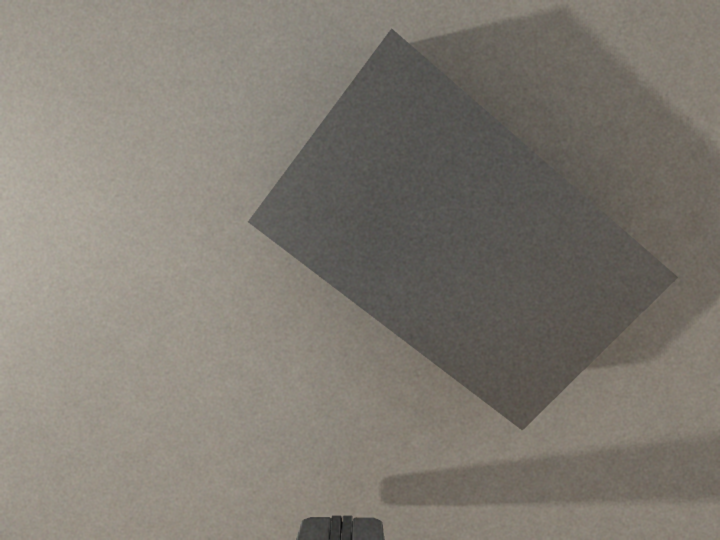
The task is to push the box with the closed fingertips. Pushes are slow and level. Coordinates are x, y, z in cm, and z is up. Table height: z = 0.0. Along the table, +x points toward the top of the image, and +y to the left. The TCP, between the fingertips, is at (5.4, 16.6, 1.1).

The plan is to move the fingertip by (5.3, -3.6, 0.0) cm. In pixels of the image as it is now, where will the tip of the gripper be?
(524, 306)

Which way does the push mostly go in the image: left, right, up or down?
up

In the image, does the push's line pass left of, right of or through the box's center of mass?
Right of it

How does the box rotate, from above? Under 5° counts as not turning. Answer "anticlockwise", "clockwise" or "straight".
anticlockwise

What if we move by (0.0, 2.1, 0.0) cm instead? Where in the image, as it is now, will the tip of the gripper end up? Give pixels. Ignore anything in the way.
(246, 527)
